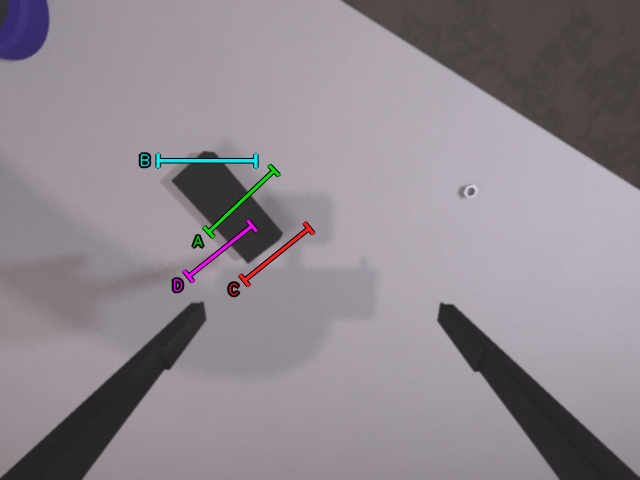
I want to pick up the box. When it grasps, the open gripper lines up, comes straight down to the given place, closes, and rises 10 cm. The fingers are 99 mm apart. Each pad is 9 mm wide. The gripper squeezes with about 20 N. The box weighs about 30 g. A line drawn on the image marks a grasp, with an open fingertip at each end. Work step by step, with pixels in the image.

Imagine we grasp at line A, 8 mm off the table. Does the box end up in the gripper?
Open fingertips: (208, 232) and (274, 170)
Way in: clear.
The fingers overlap it by 18 mm from their tips.
Width at the pads: 43 mm
Once gripped, the pads press on it head-on.
Weight: about 30 g
Center of mass: (231, 209), 1 mm horizontally from the middle of where it's gripped
The pads can hold that.
Answer: Yes.
